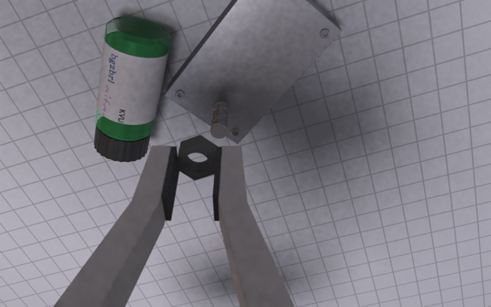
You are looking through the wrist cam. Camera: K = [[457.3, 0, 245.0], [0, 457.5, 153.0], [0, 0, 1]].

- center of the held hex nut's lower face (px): x=198, y=152
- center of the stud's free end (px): x=218, y=131
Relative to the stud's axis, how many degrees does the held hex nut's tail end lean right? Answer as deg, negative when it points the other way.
0
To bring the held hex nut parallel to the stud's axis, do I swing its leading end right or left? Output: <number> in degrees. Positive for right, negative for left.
0
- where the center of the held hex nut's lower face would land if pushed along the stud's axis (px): x=207, y=99
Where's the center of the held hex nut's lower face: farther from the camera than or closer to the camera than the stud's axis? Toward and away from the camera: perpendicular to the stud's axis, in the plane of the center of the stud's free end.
closer
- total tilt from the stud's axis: 0 deg
